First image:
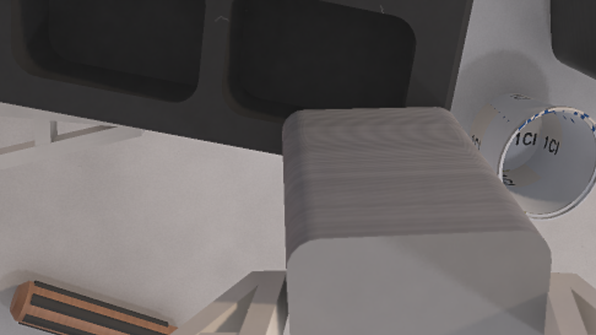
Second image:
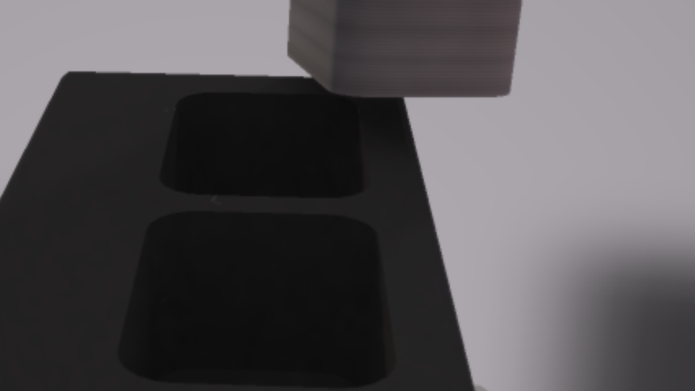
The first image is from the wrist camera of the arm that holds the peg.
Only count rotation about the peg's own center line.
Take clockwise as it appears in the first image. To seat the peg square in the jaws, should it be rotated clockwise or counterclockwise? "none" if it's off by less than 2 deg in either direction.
none

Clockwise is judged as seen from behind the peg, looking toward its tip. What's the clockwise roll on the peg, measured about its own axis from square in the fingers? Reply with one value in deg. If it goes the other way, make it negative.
0
